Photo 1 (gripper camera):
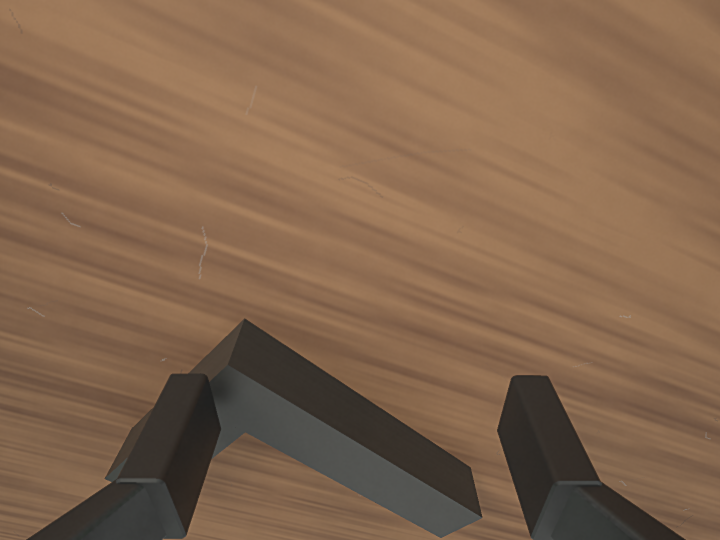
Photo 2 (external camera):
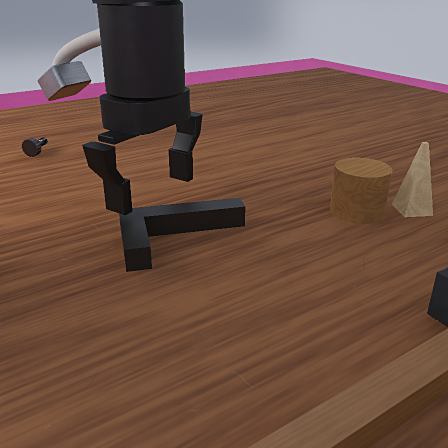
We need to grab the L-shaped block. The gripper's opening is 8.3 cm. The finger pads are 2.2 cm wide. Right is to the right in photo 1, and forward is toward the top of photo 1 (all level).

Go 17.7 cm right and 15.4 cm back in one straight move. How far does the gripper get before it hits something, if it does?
About 20.2 cm
